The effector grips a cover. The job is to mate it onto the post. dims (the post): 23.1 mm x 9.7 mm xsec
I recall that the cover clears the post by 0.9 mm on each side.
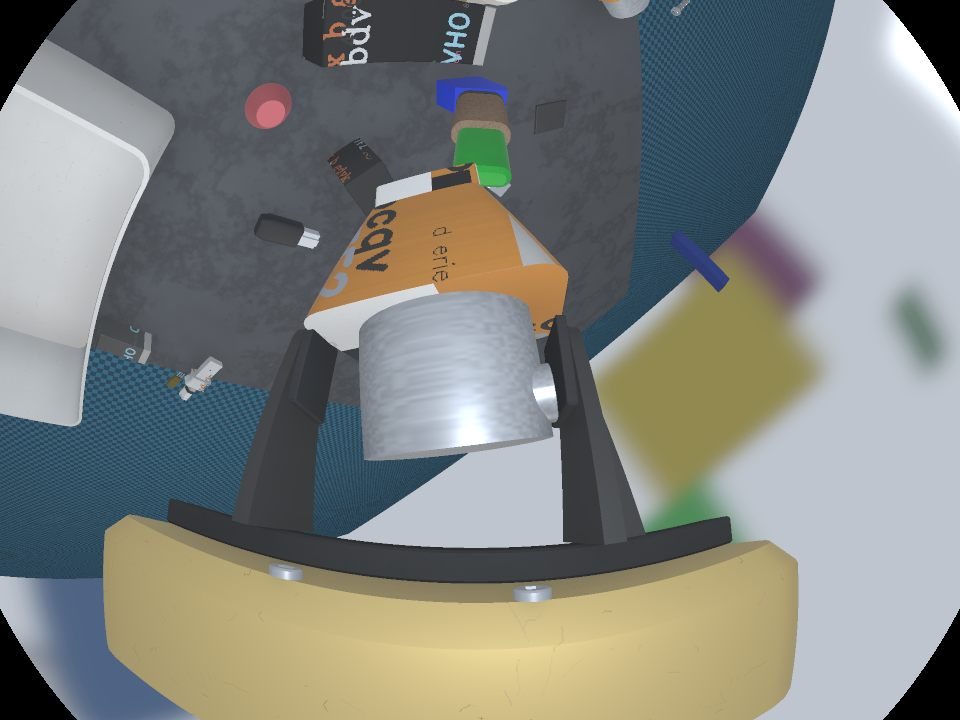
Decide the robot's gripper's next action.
Tilt the cover's tail end 9 deg left and 10 deg towards the camera, pivoting on its leading end. Roll it 14 deg clockwise, as seen from its tail end. Move the cover 17 mm right and 9 mm away from the camera. Then push it straight on.

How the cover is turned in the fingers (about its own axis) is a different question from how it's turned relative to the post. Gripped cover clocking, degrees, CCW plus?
+9°

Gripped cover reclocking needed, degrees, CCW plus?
-9°

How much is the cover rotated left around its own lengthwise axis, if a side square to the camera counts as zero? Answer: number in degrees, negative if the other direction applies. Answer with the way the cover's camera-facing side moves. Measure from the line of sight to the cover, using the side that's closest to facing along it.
12
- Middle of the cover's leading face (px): (431, 192)
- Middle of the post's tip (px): (481, 178)
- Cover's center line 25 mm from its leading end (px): (436, 255)
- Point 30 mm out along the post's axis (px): (482, 224)
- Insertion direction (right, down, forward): [0.00, -0.87, 0.49]
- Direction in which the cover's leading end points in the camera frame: [-0.13, -0.94, 0.30]
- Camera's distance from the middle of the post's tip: 13.5 cm
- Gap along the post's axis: 27 mm
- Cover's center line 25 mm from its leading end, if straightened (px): (421, 244)
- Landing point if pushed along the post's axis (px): (438, 154)
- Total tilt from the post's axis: 13 deg
